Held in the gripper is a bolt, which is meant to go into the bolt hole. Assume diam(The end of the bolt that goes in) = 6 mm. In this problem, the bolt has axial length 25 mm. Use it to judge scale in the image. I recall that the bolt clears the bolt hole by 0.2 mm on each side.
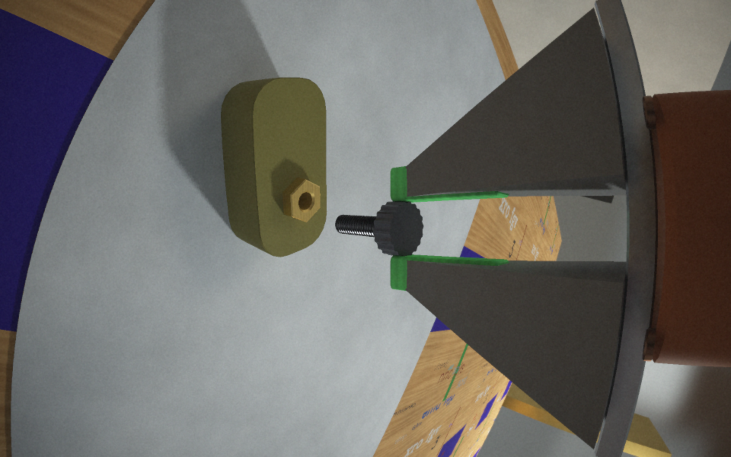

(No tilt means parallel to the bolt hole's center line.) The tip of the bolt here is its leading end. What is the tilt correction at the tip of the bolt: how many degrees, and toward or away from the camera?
9° toward the camera

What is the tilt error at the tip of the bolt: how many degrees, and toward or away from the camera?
9° away from the camera

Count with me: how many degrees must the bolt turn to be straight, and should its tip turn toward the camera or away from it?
9 degrees, toward the camera.

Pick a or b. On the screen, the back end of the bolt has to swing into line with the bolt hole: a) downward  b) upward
a

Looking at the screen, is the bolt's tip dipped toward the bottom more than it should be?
Yes

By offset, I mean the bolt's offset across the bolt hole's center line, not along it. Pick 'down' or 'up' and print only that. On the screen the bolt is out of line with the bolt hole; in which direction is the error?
down

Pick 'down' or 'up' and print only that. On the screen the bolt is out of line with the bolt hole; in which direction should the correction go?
up

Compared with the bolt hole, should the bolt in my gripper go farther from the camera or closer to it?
It should go farther from the camera.
